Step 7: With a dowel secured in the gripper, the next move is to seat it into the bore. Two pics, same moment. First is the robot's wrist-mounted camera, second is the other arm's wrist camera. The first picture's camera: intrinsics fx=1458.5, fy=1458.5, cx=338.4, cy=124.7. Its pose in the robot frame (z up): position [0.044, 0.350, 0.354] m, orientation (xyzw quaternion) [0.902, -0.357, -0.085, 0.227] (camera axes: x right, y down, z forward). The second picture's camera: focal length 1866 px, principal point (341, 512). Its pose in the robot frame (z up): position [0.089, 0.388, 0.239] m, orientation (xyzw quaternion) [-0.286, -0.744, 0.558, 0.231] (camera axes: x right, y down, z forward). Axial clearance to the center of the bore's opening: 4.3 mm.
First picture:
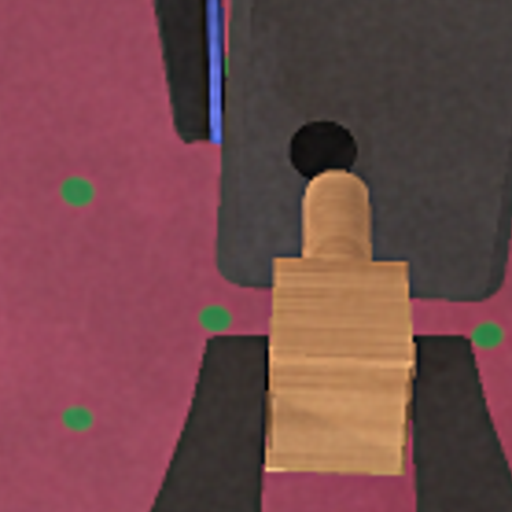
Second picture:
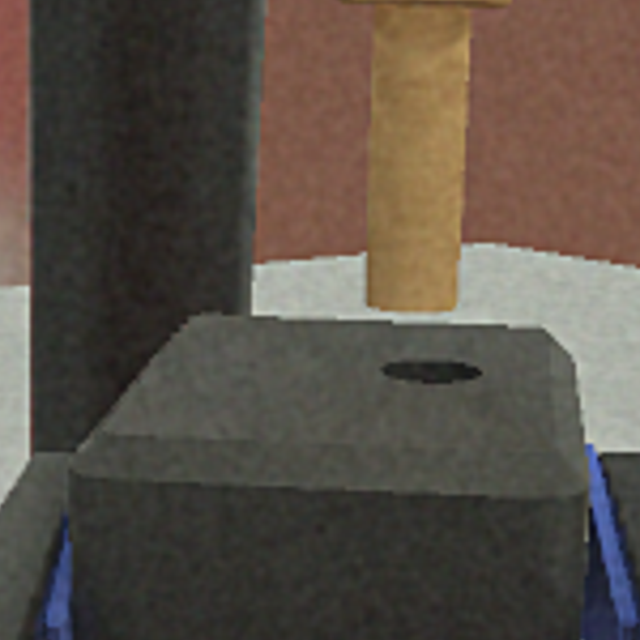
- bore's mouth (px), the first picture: (322, 151)
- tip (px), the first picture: (336, 199)
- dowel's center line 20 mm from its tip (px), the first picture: (337, 298)
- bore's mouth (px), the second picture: (431, 371)
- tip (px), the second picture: (410, 304)
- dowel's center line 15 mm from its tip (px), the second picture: (418, 103)
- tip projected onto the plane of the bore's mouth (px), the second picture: (409, 359)
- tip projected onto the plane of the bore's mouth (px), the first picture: (336, 180)
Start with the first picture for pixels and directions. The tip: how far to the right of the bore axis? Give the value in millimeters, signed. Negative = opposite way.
1.5
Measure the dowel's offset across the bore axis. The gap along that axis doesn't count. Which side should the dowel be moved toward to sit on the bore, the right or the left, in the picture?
left
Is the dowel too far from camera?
Yes
